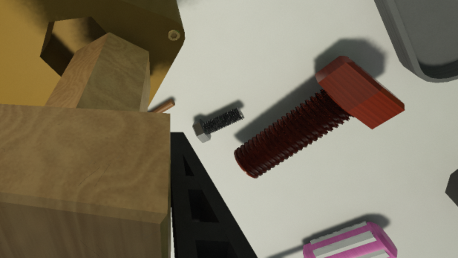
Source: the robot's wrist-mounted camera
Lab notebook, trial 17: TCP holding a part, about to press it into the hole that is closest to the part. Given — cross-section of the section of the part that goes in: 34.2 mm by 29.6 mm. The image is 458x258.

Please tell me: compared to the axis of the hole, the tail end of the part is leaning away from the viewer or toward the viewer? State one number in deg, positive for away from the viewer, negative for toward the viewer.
2
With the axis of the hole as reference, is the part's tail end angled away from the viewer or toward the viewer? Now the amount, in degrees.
2 deg away
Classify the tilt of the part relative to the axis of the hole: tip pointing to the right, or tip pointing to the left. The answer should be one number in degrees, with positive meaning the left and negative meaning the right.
-5
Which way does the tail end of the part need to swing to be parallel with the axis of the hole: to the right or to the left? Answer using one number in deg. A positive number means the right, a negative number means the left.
5
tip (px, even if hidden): (114, 67)
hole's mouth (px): (78, 52)
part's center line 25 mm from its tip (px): (100, 108)
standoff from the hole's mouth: 0.0032 m
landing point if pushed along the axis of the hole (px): (114, 63)
